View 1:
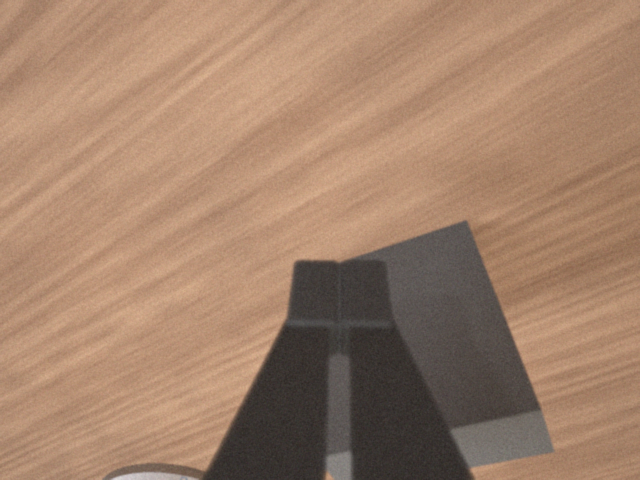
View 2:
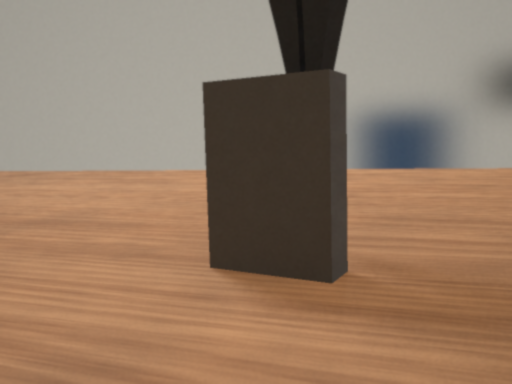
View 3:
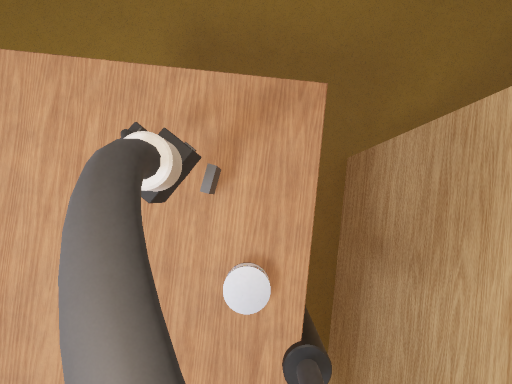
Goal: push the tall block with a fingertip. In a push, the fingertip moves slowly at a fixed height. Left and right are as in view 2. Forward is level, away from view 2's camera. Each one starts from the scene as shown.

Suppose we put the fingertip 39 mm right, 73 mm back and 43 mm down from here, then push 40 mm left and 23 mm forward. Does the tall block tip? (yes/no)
no

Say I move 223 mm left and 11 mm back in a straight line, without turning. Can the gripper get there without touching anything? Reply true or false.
true

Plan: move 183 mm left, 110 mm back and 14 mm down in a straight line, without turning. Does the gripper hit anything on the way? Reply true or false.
true

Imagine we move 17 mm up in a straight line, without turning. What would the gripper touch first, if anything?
Nothing

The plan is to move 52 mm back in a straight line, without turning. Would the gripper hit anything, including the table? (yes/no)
yes
